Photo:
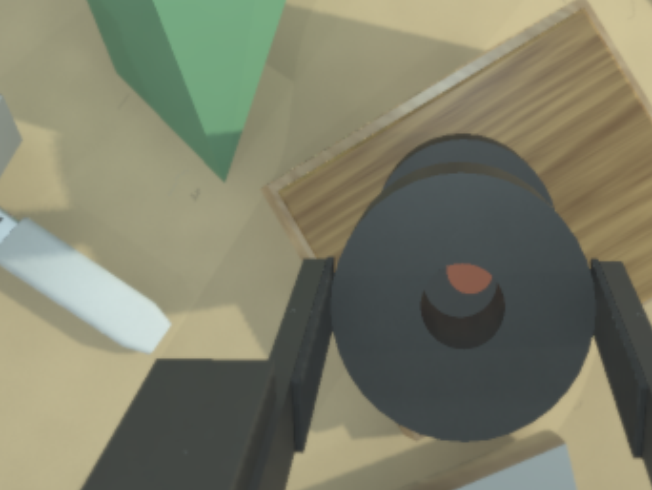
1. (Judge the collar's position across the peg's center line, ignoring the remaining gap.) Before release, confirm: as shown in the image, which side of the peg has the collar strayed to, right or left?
Left
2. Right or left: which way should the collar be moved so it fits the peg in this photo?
right
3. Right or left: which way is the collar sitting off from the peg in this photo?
left
